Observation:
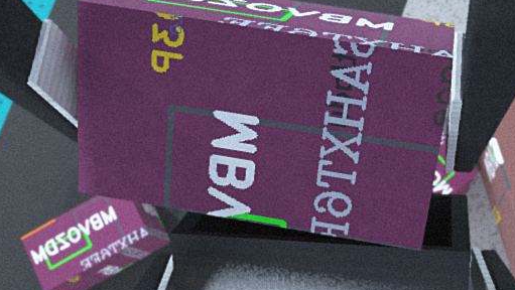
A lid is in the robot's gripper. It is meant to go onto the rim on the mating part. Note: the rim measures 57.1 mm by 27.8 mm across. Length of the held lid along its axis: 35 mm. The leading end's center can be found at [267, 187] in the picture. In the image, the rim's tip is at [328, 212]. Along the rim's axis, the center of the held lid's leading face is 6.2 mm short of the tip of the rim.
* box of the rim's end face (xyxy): [170, 181, 471, 252]
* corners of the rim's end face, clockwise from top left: [212, 181], [467, 194], [471, 252], [170, 233]
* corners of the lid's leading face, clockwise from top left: [77, 192], [147, 137], [425, 183], [420, 251]
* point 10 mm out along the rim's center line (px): [328, 167]
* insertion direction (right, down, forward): [-0.01, 0.94, 0.35]
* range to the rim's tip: 15.2 cm
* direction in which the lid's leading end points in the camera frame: [-0.13, 0.93, 0.36]
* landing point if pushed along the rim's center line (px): [268, 215]

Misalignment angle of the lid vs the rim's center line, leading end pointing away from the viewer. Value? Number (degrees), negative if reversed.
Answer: 1.2

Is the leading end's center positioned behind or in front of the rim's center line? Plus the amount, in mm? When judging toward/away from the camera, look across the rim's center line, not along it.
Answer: in front, 0.9 mm

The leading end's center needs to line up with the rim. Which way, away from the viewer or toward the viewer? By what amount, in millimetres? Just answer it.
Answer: away, 0.9 mm

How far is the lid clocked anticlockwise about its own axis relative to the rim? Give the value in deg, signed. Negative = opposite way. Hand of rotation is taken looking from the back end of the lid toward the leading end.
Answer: 0.0

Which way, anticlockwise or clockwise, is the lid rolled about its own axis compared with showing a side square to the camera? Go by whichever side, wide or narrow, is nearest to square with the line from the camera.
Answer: clockwise
